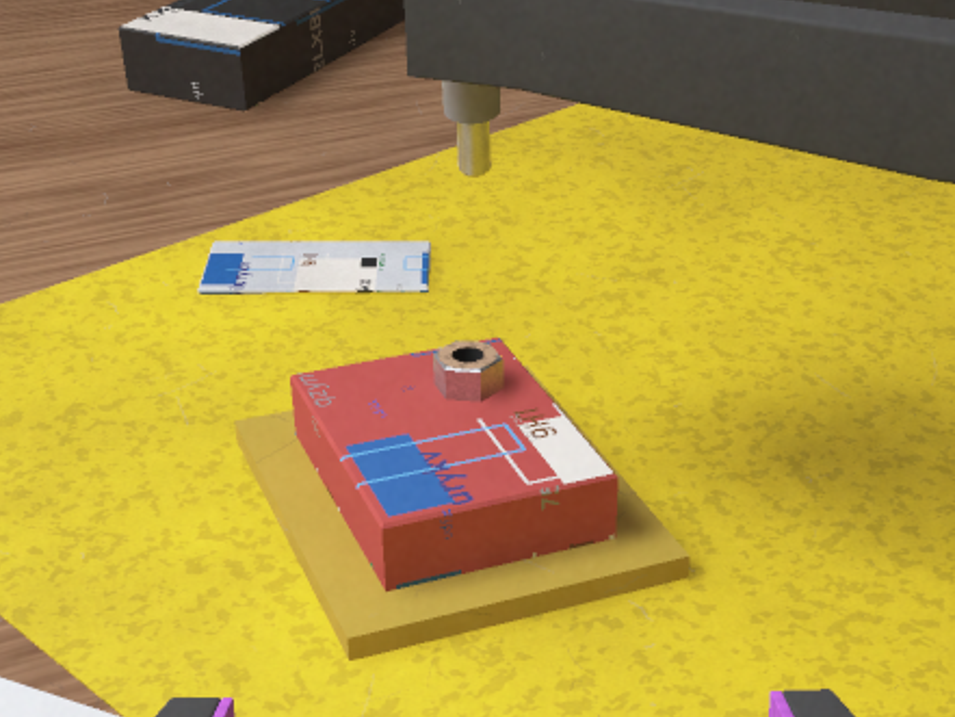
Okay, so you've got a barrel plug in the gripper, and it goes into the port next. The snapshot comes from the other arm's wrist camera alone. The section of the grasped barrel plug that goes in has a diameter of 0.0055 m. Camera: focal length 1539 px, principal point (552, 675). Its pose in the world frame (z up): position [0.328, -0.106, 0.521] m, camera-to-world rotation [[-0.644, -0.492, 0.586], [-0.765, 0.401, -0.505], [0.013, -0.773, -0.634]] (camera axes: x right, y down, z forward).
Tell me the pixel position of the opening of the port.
(467, 354)

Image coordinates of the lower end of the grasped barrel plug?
(475, 171)

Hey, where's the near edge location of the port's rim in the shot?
(468, 362)

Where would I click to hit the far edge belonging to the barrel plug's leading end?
(474, 165)

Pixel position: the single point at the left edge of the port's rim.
(451, 355)

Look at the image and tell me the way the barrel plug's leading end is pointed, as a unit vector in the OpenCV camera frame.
[0.01, 0.67, 0.74]

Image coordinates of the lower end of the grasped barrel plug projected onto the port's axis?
(463, 163)

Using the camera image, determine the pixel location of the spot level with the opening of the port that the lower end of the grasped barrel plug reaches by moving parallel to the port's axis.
(478, 364)

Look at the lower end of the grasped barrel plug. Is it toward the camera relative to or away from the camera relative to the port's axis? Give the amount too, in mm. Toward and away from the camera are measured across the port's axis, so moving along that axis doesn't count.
Toward, 3.6 mm

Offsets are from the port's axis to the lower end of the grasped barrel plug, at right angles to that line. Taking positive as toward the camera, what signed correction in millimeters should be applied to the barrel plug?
-3.6 mm

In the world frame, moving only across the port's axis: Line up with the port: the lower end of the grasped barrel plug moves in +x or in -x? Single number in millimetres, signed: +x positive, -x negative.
+4.1

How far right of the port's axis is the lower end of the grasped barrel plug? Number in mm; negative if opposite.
+2.0

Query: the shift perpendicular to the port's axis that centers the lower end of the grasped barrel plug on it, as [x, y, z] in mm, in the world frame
[4.1, -0.6, 0.0]

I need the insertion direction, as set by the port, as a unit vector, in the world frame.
[0.00, 0.00, -1.00]

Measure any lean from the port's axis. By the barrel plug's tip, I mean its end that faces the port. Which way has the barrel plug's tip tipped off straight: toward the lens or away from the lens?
Away from the lens, by 8°.
